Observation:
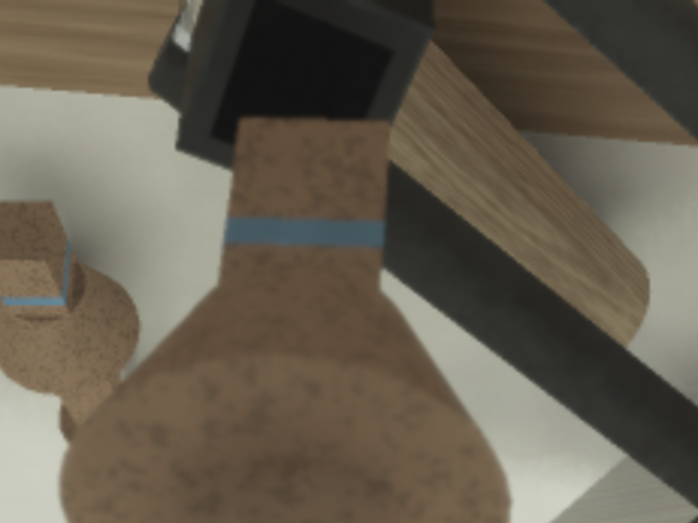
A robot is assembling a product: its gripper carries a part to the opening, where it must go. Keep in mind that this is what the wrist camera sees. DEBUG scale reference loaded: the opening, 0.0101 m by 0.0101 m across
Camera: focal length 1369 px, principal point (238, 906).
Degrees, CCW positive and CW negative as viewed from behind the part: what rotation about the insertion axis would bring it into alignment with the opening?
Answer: -21°
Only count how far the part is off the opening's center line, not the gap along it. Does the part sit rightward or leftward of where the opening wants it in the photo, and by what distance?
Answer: Rightward, 1.3 mm
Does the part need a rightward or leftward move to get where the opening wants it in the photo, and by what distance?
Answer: Leftward, 1.3 mm
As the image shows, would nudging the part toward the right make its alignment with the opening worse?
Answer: Yes
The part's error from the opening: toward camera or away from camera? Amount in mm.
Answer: Away from camera, 2.2 mm.
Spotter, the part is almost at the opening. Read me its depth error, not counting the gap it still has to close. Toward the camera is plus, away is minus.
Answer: -2.2 mm
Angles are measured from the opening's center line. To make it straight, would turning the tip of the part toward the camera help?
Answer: No
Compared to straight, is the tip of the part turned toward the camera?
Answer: Yes
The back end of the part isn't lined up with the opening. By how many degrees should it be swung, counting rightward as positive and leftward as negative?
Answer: +2°
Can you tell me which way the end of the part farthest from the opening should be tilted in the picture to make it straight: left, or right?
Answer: Right
